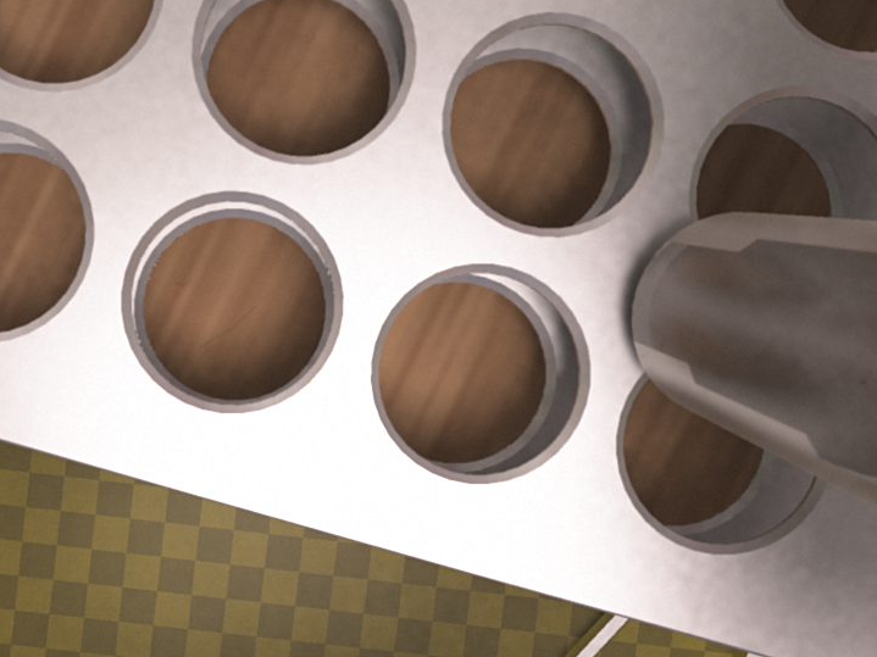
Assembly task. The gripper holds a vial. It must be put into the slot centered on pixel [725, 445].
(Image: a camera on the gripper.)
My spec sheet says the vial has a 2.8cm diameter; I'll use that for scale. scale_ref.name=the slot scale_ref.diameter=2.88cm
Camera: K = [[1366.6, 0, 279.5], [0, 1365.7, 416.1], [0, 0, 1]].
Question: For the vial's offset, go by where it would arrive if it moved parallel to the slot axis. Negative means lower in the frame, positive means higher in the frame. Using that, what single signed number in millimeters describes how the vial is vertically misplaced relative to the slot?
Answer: +18 mm

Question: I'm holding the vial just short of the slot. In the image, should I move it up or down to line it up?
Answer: down

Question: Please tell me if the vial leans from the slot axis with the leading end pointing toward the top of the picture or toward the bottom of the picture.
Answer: Up

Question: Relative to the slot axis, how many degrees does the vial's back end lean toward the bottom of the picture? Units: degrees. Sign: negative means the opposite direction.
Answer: 8

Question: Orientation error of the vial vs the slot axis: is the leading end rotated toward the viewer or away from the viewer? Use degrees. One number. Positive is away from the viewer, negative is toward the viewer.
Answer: 0

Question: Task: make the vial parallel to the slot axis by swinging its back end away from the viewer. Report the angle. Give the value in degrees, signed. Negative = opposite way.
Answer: 0

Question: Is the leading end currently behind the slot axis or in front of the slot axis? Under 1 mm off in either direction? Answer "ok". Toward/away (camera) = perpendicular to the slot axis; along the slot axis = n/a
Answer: In front

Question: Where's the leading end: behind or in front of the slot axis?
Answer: In front

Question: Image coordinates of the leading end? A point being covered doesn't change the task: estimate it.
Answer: [731, 315]

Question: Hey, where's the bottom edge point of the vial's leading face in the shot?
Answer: [722, 406]

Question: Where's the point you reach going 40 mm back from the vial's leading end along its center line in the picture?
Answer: [860, 351]

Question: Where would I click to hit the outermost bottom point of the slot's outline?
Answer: [720, 545]

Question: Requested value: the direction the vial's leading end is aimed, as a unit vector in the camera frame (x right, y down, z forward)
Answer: [-0.02, -0.17, 0.99]

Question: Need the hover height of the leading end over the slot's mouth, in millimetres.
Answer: 7 mm

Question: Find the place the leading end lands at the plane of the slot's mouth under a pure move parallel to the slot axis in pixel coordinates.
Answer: [715, 317]
